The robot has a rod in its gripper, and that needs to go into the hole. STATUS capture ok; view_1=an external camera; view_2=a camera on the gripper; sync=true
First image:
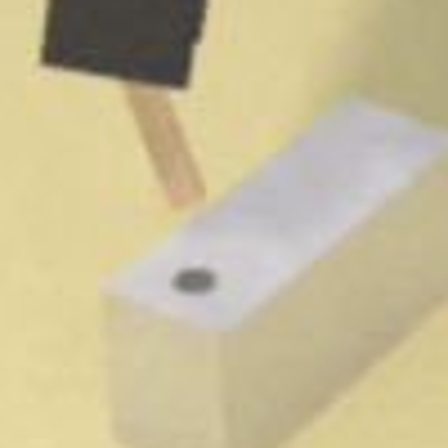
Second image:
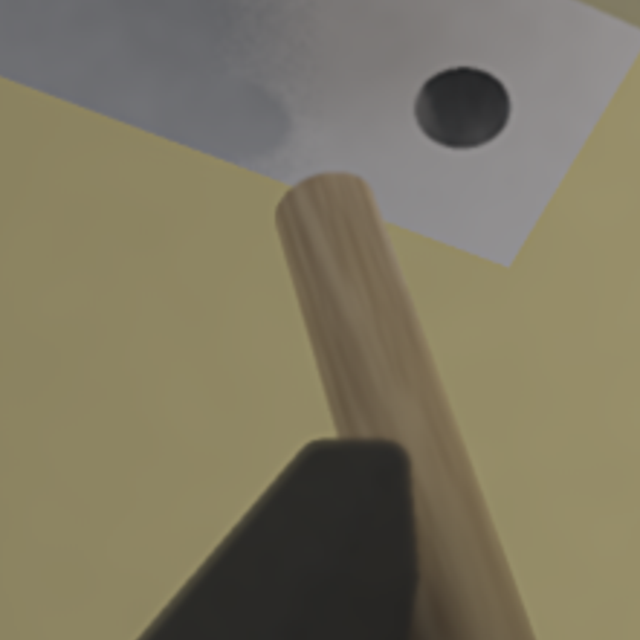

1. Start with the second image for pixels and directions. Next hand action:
Swing the rod's rear end 17° left and 8° toward the camera, pivoting on its tip. Shift the rod 7.6 mm right and 3.2 mm toward the camera. Then push it straight in.
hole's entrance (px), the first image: [195, 281]
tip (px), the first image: [186, 194]
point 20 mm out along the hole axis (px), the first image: [187, 156]
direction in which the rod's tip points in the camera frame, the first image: [0.30, 0.77, 0.56]
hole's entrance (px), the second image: [462, 108]
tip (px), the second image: [325, 209]
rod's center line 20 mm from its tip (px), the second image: [403, 448]
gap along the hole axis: 8.6 mm
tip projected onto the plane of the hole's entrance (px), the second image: [338, 140]
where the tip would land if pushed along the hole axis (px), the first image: [189, 246]
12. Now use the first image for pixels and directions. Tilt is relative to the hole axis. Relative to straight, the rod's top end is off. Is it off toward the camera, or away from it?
toward
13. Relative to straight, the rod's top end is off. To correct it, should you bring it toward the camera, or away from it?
away
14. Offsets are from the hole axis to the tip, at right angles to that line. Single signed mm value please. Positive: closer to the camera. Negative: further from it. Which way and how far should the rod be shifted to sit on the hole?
8.2
